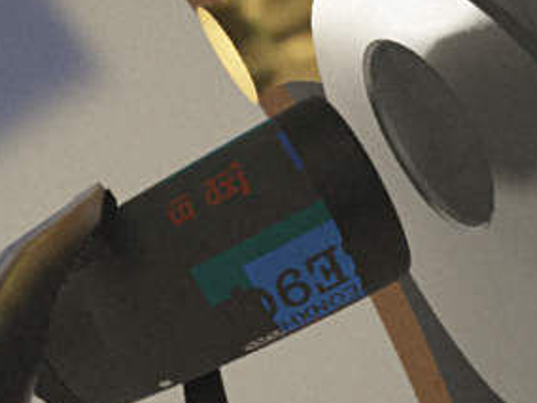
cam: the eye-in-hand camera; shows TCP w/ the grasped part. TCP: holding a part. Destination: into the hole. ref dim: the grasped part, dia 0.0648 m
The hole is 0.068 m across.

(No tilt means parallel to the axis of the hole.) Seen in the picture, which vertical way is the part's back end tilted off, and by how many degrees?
Up, 2°
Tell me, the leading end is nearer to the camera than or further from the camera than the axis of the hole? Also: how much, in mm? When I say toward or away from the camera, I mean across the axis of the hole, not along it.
Nearer, 1 mm
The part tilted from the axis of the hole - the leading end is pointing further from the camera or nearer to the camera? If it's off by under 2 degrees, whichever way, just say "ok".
Nearer
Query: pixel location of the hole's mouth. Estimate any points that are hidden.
(423, 138)
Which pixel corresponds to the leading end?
(365, 182)
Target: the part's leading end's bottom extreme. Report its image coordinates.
(406, 266)
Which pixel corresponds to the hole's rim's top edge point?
(369, 52)
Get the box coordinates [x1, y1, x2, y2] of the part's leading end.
[319, 97, 411, 267]
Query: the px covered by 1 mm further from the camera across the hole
1.2
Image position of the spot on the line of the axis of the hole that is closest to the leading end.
(361, 176)
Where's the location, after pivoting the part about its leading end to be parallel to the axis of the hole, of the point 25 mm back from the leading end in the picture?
(300, 220)
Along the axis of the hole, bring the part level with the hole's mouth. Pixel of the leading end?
(427, 144)
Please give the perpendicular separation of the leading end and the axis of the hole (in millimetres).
2 mm
